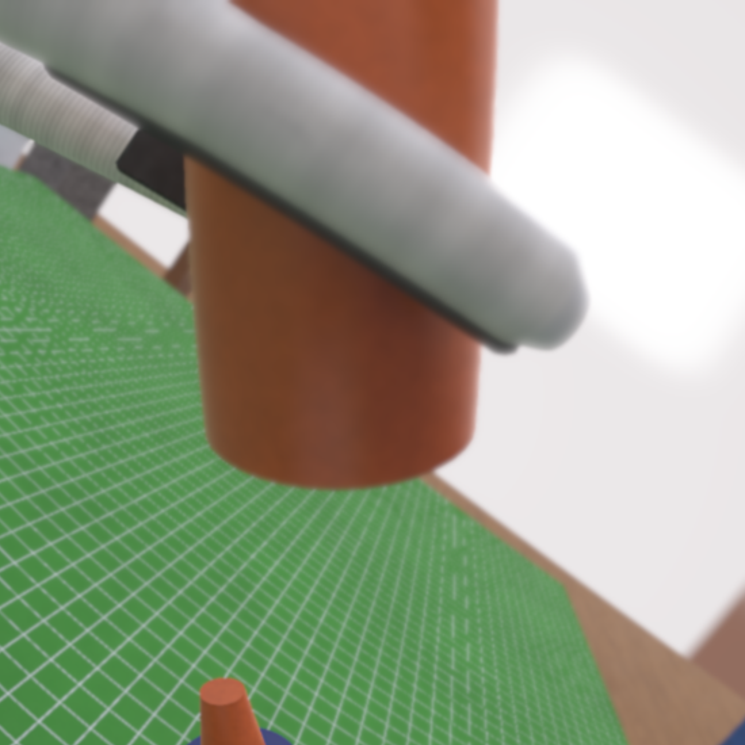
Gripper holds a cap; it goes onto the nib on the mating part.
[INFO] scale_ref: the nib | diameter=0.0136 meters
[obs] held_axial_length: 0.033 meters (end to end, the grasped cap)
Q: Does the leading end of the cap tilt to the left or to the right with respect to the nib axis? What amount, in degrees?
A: 1° right
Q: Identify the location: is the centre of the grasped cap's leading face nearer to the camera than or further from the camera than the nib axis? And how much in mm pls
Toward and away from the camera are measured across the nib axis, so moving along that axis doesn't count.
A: 3.7 mm nearer
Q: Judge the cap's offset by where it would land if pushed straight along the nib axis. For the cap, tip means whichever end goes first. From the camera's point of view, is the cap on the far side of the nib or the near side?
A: The near side
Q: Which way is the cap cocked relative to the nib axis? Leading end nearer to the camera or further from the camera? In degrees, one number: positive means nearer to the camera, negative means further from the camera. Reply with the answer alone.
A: -12
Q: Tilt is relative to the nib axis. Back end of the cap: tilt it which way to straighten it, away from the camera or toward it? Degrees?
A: Away from the camera, 12°
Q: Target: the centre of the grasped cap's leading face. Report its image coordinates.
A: (340, 421)
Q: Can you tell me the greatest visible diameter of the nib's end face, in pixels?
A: 45
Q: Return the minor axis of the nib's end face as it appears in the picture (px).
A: 27
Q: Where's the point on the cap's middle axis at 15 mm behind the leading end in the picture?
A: (338, 205)
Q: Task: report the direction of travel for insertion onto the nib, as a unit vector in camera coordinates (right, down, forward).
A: [0.02, 0.98, 0.20]
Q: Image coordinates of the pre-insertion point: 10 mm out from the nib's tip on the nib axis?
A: (206, 594)
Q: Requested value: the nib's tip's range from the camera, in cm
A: 6.0 cm
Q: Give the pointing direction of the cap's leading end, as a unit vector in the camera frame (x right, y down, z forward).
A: [-0.02, 0.92, 0.40]
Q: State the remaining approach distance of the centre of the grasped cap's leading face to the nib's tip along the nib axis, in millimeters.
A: 24.8 mm
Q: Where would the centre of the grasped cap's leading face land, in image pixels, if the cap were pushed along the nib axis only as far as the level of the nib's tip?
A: (353, 704)
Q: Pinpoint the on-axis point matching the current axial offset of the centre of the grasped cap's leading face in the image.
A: (186, 418)
